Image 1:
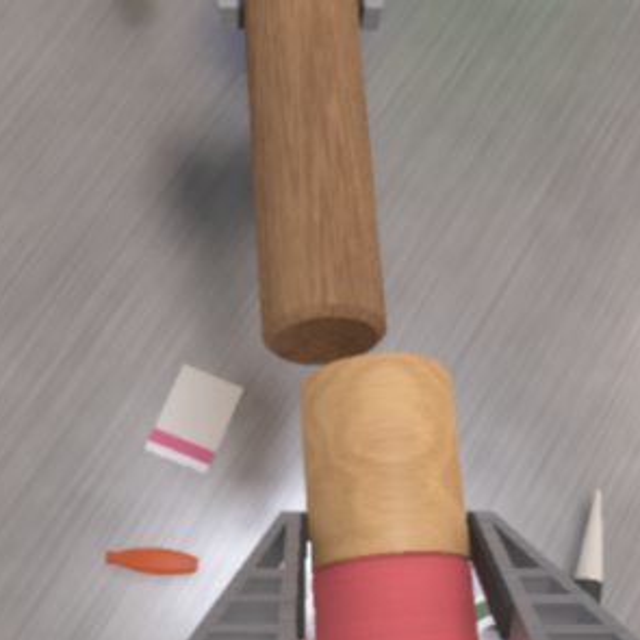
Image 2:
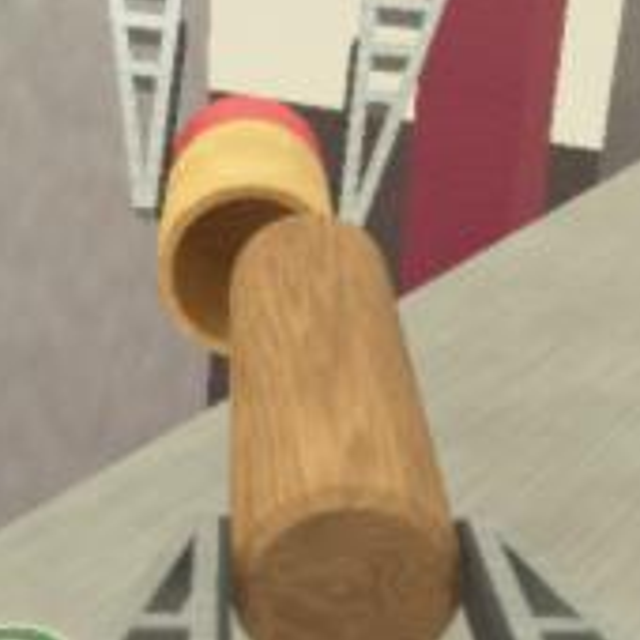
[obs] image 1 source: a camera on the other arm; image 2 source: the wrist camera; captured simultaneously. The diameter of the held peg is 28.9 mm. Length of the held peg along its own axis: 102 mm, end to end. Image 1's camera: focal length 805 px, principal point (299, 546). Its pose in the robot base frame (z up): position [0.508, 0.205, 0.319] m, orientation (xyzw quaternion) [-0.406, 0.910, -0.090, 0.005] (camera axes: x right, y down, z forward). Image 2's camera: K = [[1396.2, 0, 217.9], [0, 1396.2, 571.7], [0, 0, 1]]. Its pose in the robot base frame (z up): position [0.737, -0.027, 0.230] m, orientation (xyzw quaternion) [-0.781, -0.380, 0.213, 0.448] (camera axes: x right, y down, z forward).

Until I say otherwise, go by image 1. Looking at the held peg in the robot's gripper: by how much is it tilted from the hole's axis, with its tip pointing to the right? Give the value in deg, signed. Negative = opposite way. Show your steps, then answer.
Tip at (324, 342)
50 mm back along its center line: (310, 152)
If it were straight, that would be at (310, 152)
The difference has a component of 0.0 px to the left
At about 4.12 px/mm, that's 0.0 / 4.12 = 0.0 mm
Its back end leans asin(0.0 / 50) = 0° that way
Final answer: 0

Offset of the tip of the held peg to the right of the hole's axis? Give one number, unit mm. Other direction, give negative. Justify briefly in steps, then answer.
Tip at (324, 342), hole at (374, 385)
Gap along the axis ≈ 10.2 mm
Pushed straight in, it lands at (327, 384)
Its miss has a component of 45.9 px to the left
Scale that way ≈ 4.38 px/mm
Offset = 45.9 / 4.38 = 10.5 mm
Final answer: -10.5

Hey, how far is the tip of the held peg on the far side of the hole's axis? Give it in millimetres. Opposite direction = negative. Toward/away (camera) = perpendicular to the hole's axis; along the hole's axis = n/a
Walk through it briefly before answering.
Image 1: tip at (324, 342), hole at (374, 385)
Image 2: tip at (309, 286), hole at (249, 274)
Let g be the gap along the axis, d the offset away from image 1's camera, and s the offset to the right in image 1
s ≈ -10.5 mm
In image 1 it looks 10.8 mm out along the axis: 0.92 g - 0.38 d - 0.01 s = 10.8
In image 2 it looks 2.6 mm out along the axis: 0.36 g + 0.92 d - 0.19 s = 2.6
Solving: g = 10.2 mm, d = -3.3 mm
Final answer: -3.3
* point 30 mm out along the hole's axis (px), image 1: (363, 267)
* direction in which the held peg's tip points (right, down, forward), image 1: [0.06, 0.98, -0.20]
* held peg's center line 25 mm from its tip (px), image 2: (316, 341)
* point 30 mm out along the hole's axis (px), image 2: (250, 337)
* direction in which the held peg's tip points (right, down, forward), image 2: [0.01, -0.54, 0.84]
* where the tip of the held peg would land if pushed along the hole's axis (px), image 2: (306, 266)
